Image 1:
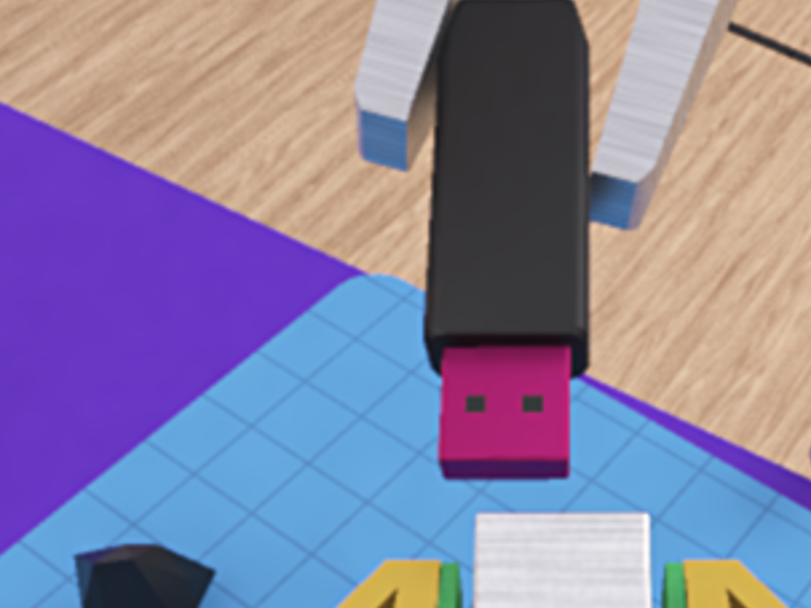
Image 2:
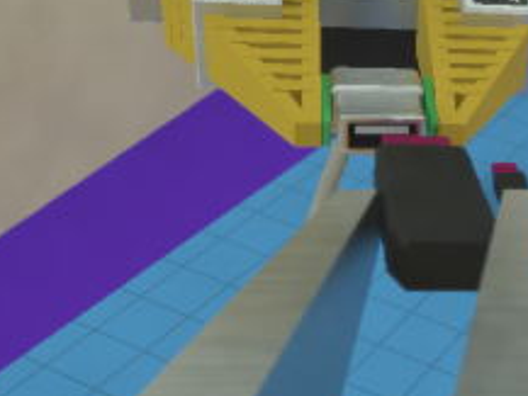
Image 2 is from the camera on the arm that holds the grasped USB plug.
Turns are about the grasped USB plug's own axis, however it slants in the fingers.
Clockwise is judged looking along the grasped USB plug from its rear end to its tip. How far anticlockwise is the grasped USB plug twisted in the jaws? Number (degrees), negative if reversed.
-7

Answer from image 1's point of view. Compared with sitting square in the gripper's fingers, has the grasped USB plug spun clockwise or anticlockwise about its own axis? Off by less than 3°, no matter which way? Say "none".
Anticlockwise
